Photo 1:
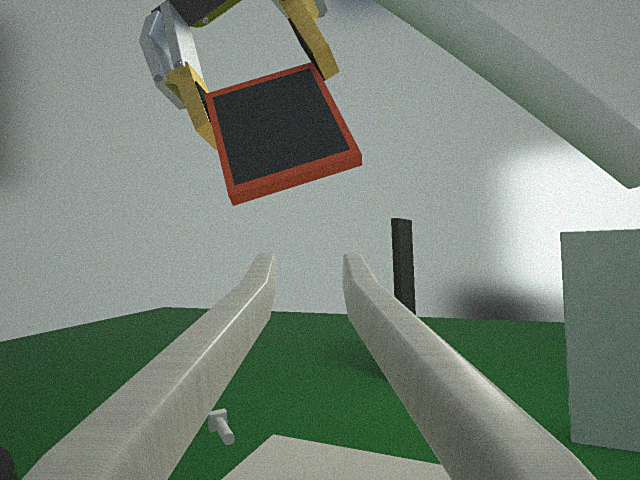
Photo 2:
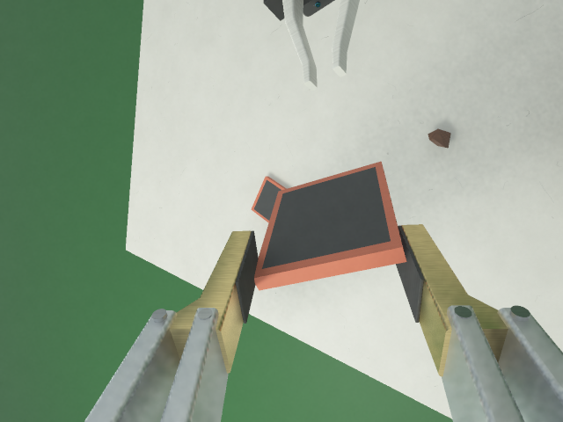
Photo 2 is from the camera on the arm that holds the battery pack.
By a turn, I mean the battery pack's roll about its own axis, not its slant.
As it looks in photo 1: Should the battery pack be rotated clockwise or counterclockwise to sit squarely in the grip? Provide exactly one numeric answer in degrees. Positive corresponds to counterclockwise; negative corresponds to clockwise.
16
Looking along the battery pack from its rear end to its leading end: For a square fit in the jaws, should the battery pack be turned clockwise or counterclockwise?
Clockwise
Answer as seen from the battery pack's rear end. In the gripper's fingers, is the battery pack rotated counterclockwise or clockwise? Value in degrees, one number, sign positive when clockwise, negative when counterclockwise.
-16
